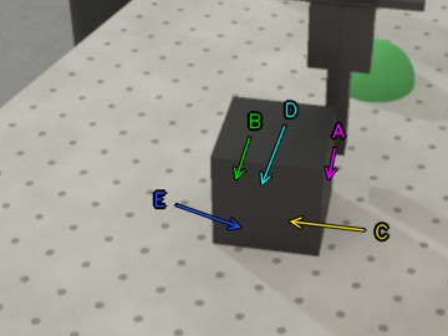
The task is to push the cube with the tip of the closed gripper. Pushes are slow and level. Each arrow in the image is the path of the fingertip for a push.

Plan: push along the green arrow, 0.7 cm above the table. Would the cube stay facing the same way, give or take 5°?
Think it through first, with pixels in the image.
The push goes from [249, 137] to [236, 178].
In the image, it goes mostly down.
The center of mass is at [275, 174]. Projected to the push's height, it's at [274, 206].
The push's line passes left of the center of mass.
Pushing down, left of the center of mass, turns it counterclockwise.
Answer: No
